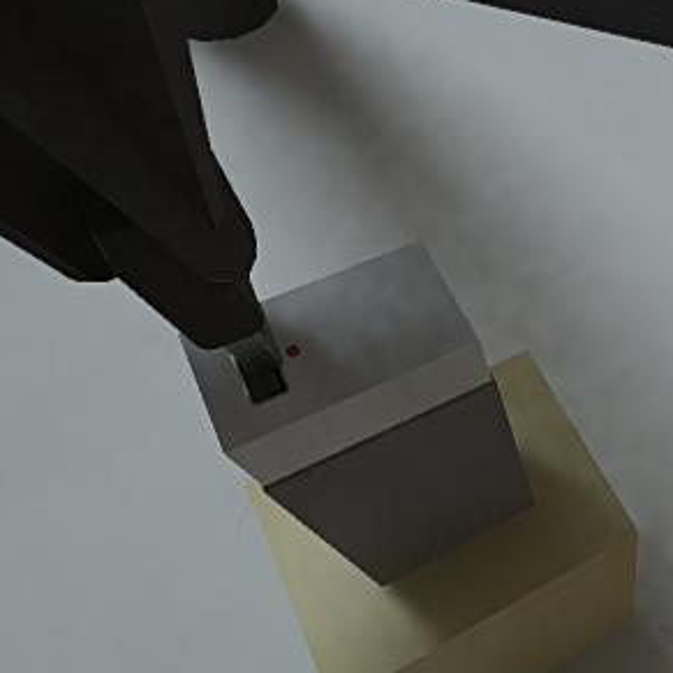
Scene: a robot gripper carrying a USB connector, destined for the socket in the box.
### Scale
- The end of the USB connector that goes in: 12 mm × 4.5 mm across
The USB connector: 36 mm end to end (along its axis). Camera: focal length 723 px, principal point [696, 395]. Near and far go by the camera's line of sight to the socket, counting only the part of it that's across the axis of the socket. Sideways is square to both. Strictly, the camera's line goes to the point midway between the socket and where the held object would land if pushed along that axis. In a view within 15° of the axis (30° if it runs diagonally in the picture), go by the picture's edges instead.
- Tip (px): [257, 338]
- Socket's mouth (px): [257, 366]
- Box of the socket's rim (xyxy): [228, 329, 288, 405]
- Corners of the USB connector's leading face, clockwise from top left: [231, 313], [261, 302], [284, 364], [253, 376]
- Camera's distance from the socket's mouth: 12.9 cm
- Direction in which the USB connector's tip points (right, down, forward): [-0.11, 0.39, 0.91]
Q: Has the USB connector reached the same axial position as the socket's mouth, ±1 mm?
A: Yes
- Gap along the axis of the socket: 0.7 mm
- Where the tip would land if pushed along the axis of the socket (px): [259, 341]
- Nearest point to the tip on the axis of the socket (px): [255, 364]
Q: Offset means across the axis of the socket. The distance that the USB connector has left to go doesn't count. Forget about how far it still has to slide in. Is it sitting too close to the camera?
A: No
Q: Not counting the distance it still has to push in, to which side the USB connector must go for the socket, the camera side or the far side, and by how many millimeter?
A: To the camera side, 3.8 mm.
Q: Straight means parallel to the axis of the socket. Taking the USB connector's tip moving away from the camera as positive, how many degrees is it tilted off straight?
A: 5°
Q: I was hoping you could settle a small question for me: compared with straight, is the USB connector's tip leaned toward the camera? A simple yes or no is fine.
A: No
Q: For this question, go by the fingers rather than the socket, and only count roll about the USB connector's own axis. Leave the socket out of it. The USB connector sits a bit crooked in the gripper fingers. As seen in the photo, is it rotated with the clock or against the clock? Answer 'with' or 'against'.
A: against
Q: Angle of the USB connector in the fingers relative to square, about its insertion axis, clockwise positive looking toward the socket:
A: -29°
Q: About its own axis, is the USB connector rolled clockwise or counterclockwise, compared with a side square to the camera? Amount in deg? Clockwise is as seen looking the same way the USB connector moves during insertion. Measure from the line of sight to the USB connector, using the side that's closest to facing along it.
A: Clockwise, 19°
